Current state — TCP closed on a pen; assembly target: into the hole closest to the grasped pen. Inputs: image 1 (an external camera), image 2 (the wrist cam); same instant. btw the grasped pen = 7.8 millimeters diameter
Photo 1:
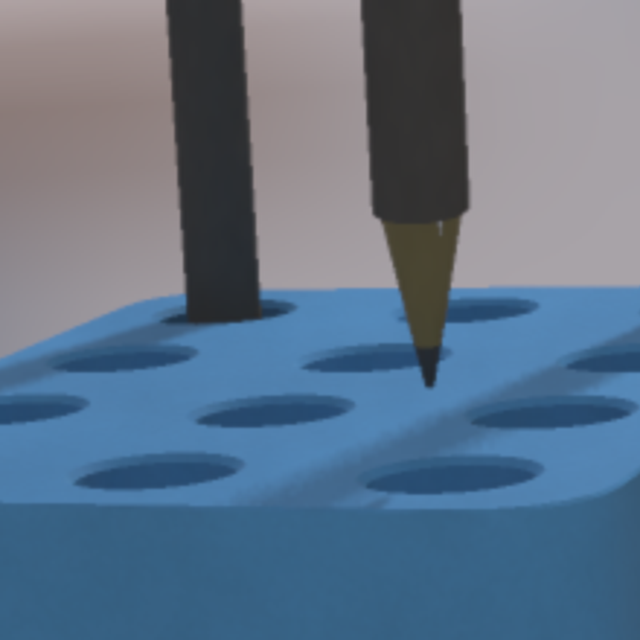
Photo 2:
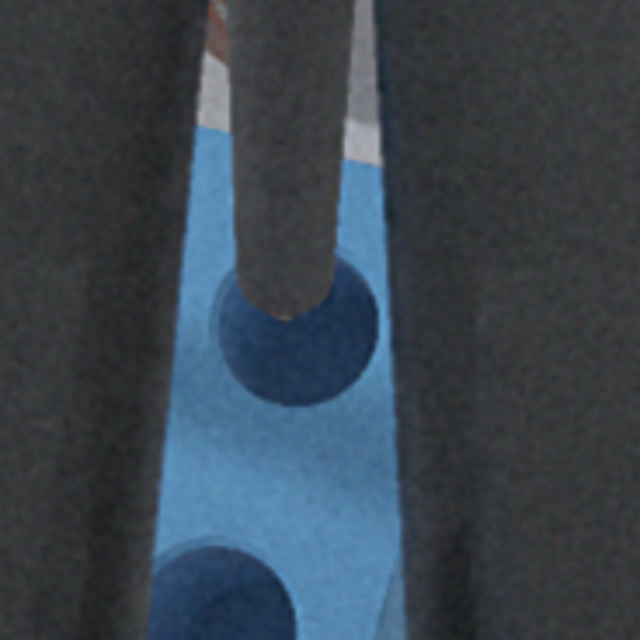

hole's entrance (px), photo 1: [450, 474]
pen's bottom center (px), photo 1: [429, 386]
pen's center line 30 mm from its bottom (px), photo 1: [411, 21]
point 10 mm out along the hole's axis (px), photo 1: [444, 352]
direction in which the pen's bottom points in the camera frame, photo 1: [0.09, 0.89, 0.44]
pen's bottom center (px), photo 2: [283, 317]
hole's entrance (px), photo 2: [297, 323]
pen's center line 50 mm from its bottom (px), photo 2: [288, 124]
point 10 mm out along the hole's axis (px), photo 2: [277, 294]
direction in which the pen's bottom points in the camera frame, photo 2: [0.02, 0.41, 0.91]
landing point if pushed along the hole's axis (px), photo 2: [297, 338]
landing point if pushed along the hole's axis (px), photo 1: [434, 475]
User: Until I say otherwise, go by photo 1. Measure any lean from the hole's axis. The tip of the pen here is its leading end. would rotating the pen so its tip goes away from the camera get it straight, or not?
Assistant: no
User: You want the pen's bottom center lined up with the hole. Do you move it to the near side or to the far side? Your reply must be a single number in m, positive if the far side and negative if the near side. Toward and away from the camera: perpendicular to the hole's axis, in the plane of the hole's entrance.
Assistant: 0.000
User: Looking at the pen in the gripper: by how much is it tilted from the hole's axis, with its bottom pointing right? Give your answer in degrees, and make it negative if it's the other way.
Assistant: 0
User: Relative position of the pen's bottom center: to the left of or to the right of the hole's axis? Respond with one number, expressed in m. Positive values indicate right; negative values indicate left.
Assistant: -0.001
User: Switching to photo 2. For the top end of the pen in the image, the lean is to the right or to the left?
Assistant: right
